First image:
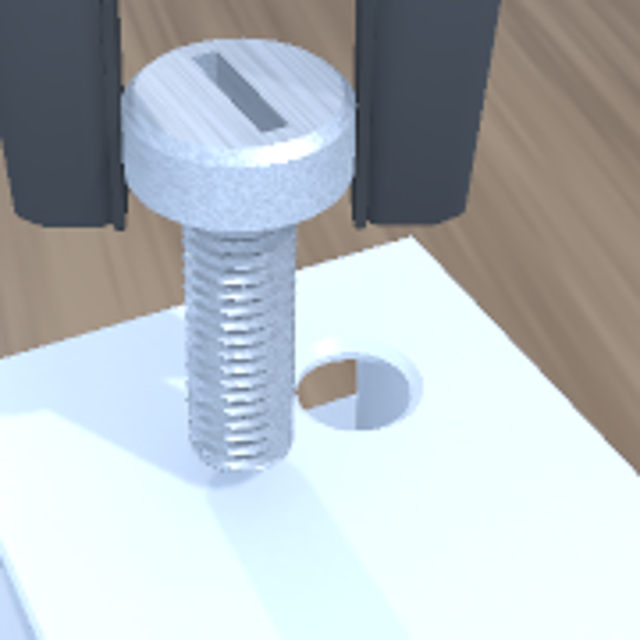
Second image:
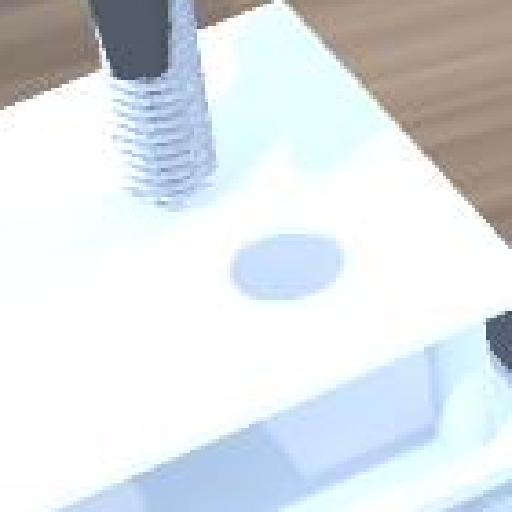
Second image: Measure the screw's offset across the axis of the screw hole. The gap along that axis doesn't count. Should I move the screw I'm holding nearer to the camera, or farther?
I should move it nearer.
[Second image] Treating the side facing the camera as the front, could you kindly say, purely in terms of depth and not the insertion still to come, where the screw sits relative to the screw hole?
Behind it
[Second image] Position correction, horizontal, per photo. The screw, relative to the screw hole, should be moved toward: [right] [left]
Right
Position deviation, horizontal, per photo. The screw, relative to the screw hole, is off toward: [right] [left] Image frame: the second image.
Left
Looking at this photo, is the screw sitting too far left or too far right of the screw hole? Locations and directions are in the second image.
It's sitting too far left.
